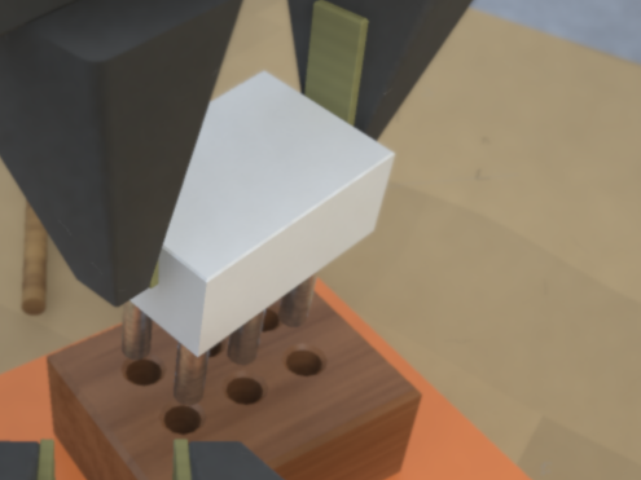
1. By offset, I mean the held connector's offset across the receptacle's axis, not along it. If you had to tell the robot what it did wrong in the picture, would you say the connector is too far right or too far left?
I'd say it's too far left.
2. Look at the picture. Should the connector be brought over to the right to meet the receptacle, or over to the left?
right
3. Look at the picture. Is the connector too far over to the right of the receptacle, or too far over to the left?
left
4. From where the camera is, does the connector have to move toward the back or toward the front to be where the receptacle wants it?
front
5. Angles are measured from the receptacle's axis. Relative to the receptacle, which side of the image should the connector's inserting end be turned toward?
Right
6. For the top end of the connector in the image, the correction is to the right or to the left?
left
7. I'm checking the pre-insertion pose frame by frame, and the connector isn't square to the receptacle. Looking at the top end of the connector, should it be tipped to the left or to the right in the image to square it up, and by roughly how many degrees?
To the left, about 3°
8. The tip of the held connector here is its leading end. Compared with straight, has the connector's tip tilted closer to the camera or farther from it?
Farther from the camera.
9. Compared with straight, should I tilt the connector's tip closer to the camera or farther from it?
Closer to the camera.
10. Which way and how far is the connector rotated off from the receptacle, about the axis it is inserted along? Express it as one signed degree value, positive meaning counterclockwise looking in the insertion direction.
+12°
